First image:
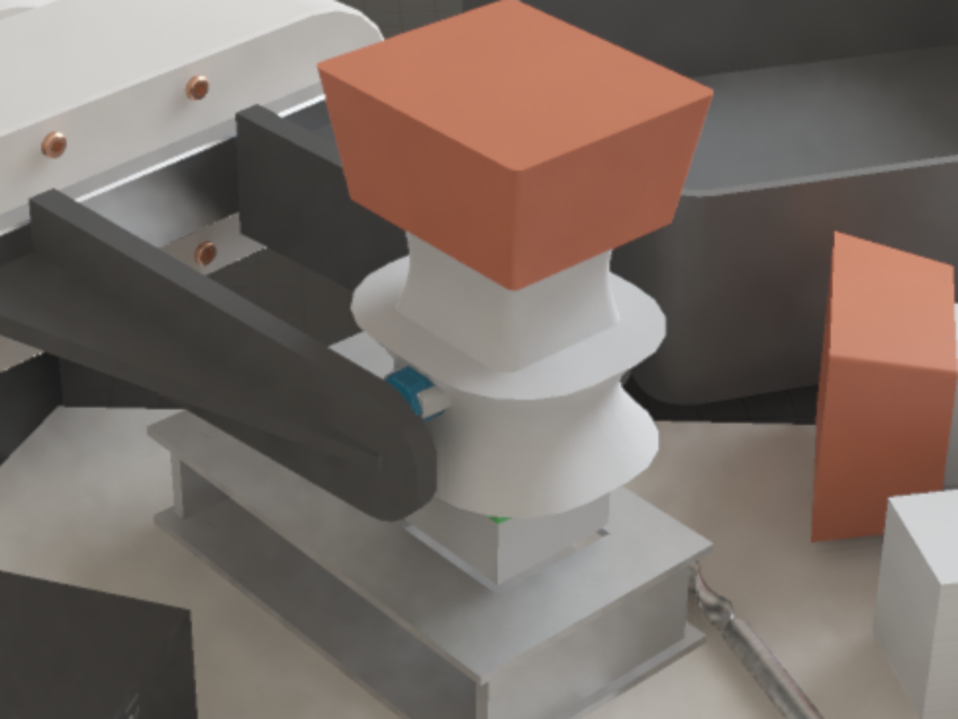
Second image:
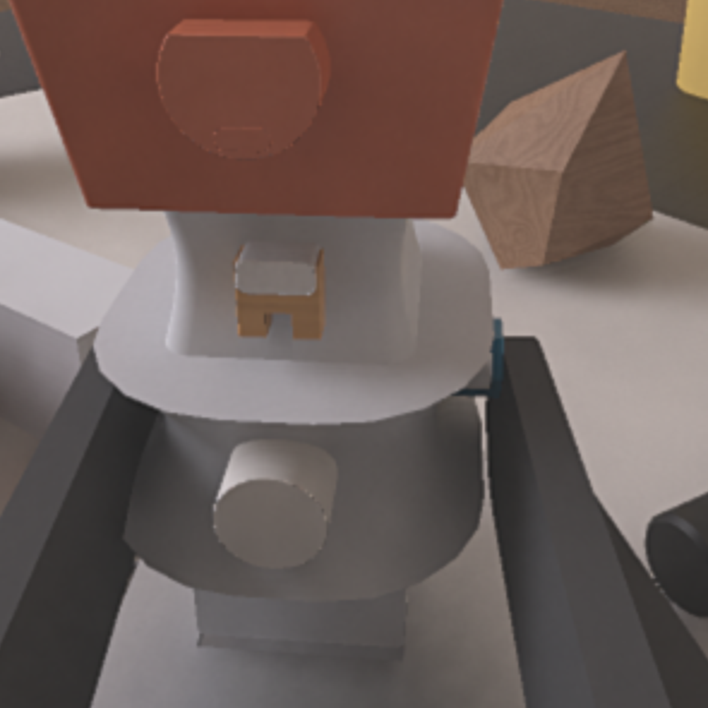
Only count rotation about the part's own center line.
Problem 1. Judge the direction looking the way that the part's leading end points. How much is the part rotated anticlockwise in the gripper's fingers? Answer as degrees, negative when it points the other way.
-5
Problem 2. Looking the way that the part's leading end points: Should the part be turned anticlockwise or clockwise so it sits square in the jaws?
anticlockwise
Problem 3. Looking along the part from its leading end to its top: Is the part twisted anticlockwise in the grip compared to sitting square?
yes
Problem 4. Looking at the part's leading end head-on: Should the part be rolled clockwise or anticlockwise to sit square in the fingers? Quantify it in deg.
5° clockwise
